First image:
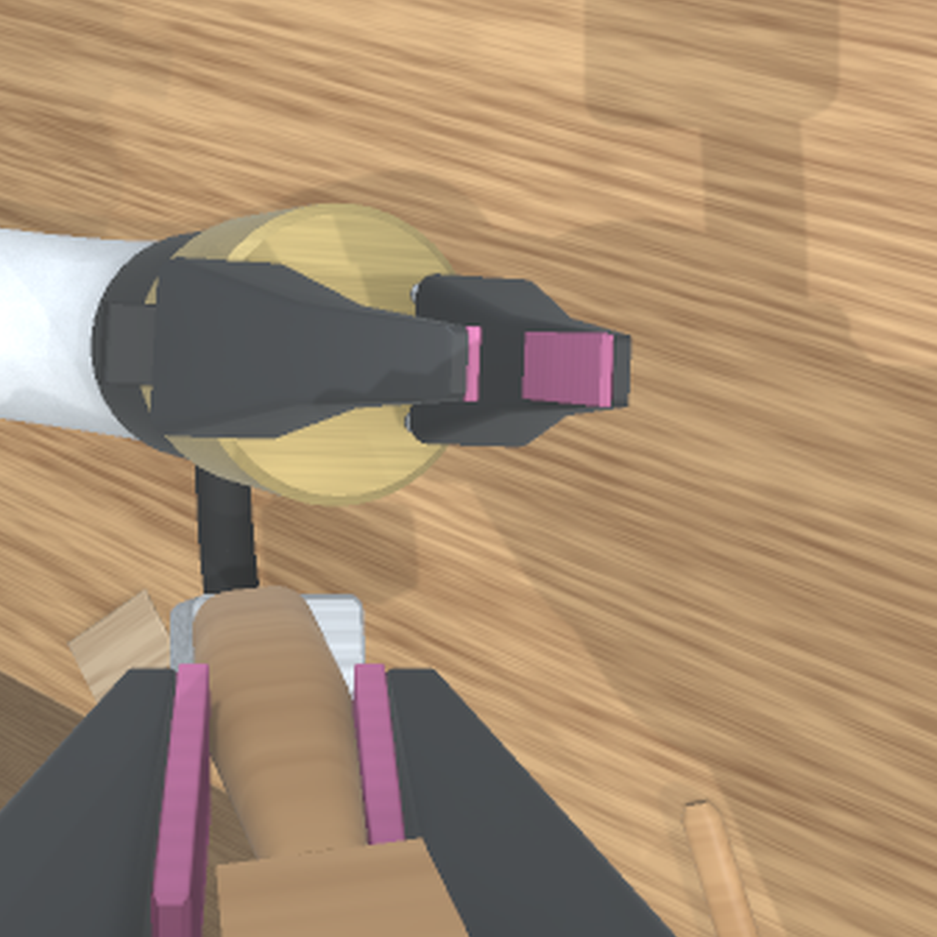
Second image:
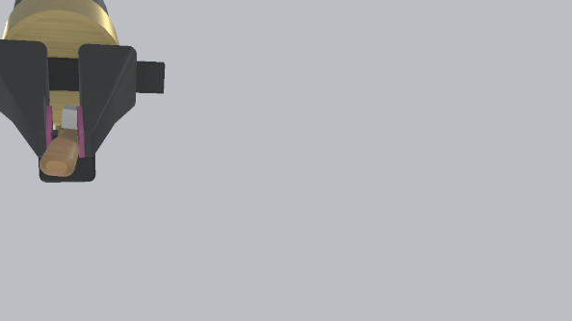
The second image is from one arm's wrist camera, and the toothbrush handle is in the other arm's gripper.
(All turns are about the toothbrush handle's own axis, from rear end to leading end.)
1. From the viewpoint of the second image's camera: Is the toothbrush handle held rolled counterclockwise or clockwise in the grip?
Clockwise

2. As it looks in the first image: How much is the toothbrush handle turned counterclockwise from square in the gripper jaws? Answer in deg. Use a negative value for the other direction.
6

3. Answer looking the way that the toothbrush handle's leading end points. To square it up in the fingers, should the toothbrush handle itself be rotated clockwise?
Yes

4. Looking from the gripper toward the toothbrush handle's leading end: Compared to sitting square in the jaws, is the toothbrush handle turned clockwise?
No
